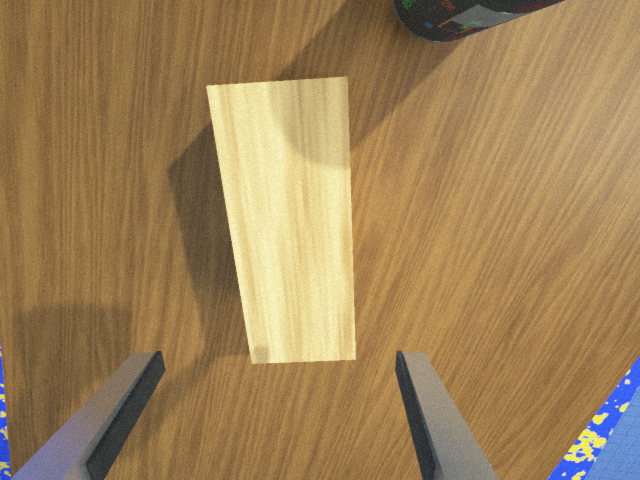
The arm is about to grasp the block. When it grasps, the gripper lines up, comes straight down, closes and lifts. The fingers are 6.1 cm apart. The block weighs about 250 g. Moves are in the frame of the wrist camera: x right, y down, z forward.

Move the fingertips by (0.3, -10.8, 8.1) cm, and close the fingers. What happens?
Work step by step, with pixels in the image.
Open fingertips: (241, 82) and (367, 80)
Their height above the table: 1.6 cm
Way in: a finger hits the block at (214, 88).
Answer: A finger hits the block on the way in.
